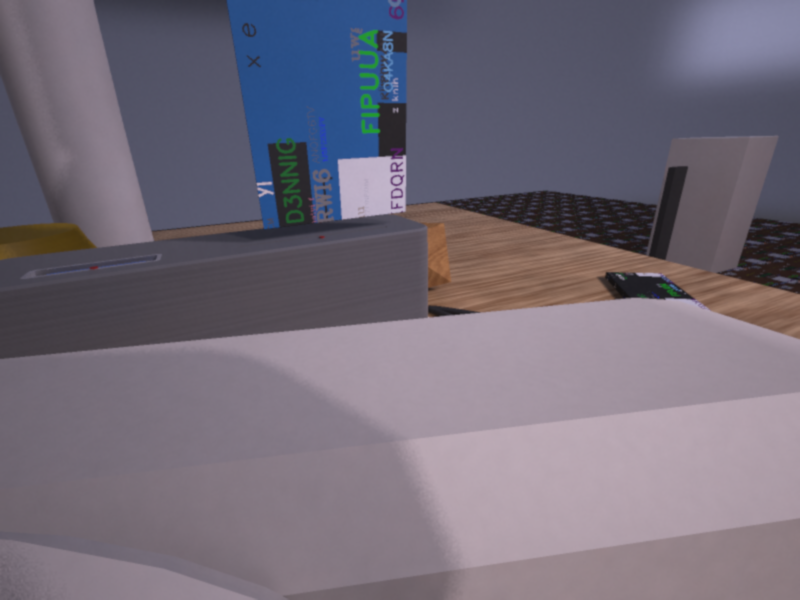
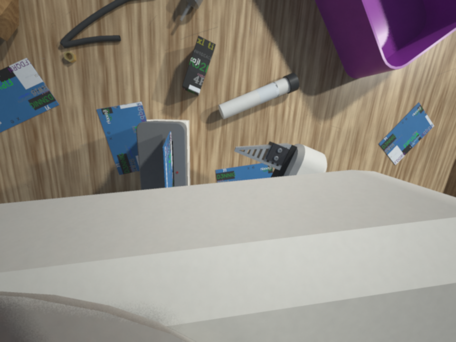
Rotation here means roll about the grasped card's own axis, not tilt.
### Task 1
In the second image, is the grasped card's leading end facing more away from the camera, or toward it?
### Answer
Away
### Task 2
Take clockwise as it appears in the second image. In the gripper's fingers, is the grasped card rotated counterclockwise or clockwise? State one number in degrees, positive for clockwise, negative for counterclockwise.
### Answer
5.7
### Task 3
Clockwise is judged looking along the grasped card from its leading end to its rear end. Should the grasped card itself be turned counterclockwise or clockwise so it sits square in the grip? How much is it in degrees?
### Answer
Clockwise, 5.7°
